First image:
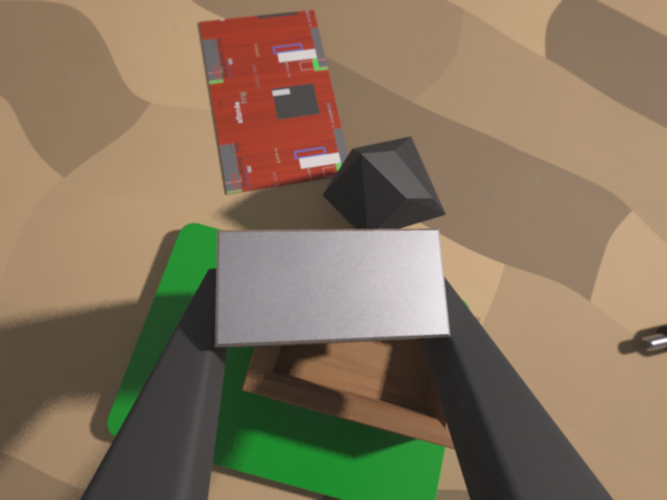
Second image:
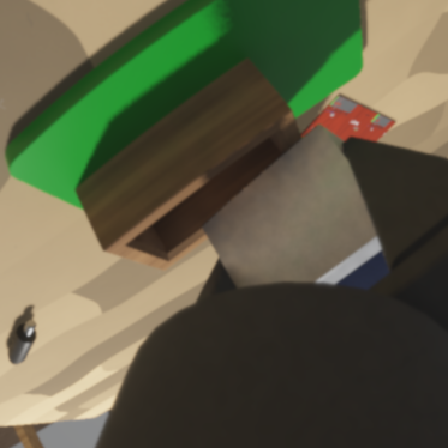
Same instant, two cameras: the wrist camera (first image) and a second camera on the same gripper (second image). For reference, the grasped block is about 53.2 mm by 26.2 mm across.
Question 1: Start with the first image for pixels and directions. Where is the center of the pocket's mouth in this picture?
x=366, y=352

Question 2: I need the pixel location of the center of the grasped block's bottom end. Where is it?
x=318, y=302

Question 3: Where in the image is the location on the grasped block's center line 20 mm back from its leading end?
x=325, y=294

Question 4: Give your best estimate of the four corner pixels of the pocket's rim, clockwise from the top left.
x=296, y=287, x=457, y=332, x=440, y=420, x=270, y=373

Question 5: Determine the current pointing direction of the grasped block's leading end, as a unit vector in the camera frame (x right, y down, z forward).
[-0.13, 0.22, 0.97]

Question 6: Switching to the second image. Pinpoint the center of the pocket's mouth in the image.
x=217, y=202

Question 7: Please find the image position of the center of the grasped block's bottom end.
x=274, y=181

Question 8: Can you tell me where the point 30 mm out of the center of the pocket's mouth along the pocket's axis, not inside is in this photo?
x=267, y=276

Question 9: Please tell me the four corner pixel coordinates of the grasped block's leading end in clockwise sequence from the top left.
x=203, y=224, x=317, y=124, x=342, y=141, x=240, y=227

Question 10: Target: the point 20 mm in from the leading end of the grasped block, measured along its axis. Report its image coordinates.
x=305, y=227

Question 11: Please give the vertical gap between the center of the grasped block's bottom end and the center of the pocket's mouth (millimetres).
1.3

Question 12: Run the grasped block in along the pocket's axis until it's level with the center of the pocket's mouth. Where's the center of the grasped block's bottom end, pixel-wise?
x=272, y=178

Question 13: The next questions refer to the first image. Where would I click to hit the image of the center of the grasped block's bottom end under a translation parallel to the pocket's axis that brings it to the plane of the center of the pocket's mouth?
x=318, y=302

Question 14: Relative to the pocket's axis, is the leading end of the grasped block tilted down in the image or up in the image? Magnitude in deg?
0 degrees

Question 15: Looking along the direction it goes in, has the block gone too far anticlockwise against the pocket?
Yes

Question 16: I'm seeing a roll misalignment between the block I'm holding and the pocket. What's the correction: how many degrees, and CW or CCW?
18° CW

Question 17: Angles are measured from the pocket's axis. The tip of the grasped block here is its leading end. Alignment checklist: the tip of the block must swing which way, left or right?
right

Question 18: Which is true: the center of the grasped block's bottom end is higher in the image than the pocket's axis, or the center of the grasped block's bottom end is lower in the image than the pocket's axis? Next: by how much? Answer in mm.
15.8 mm higher

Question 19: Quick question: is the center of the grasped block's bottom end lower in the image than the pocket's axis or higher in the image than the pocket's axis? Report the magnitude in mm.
15.8 mm higher

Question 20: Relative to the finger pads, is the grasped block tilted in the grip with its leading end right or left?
left
